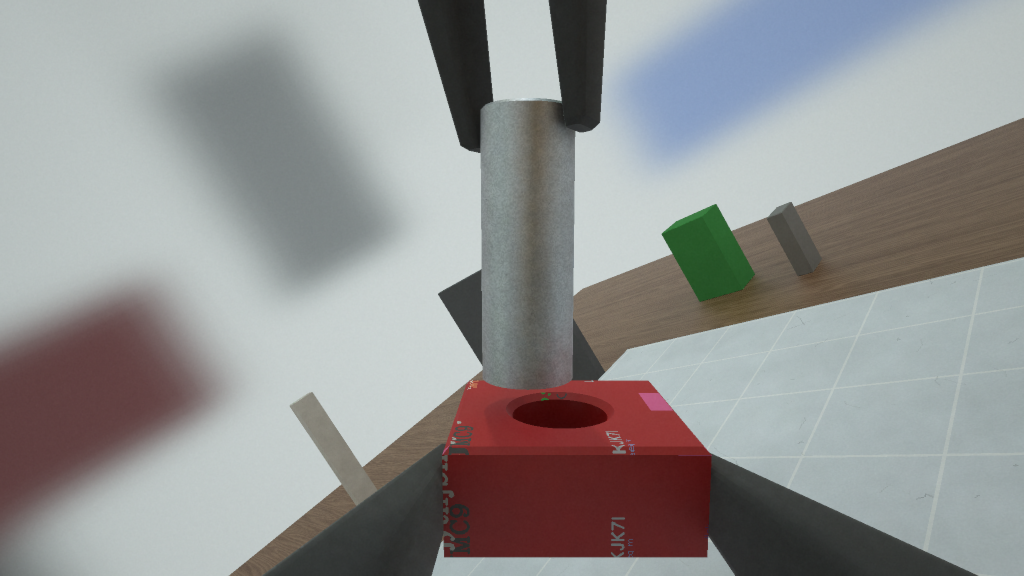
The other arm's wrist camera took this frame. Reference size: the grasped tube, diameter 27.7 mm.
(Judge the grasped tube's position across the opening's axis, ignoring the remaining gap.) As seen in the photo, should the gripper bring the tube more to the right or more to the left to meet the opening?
It should bring it more to the right.
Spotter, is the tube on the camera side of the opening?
No
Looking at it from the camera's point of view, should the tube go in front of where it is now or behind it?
front
